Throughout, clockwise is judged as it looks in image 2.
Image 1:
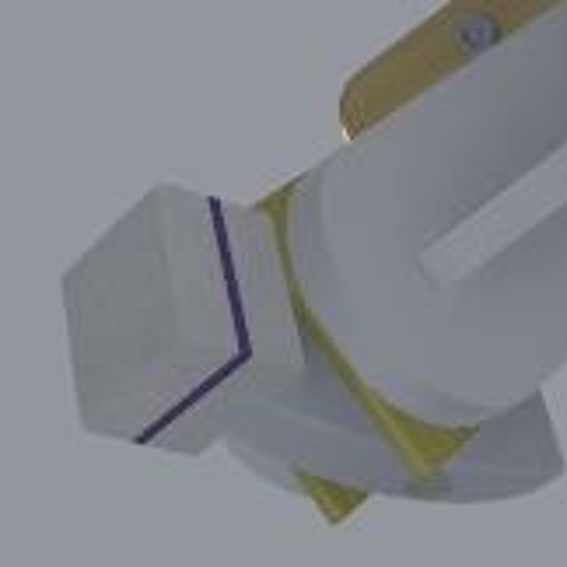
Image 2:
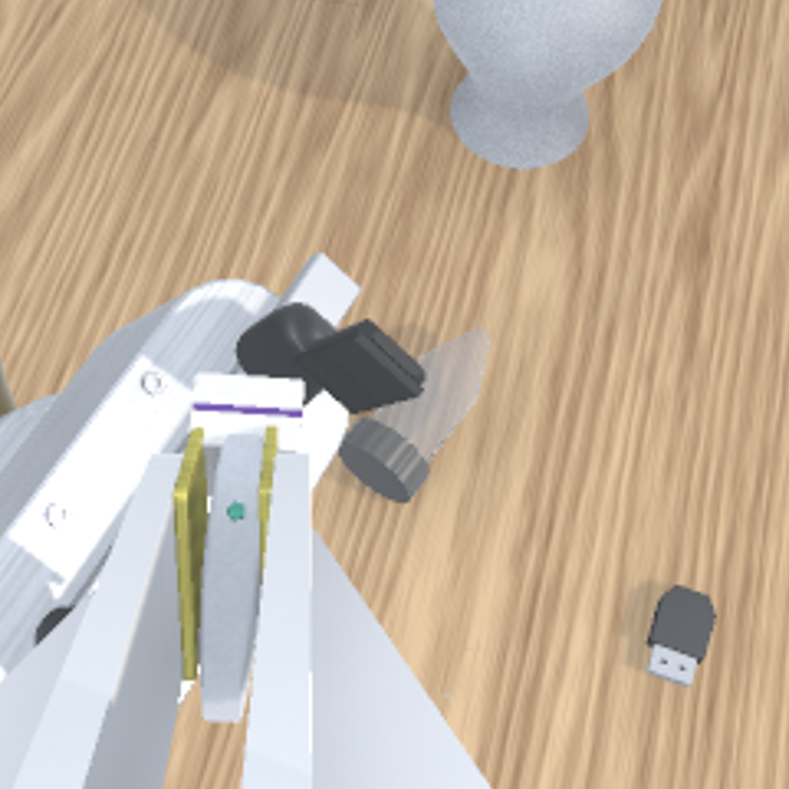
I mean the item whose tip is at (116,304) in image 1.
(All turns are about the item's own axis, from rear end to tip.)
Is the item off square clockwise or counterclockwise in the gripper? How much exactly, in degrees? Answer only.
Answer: clockwise, 4°
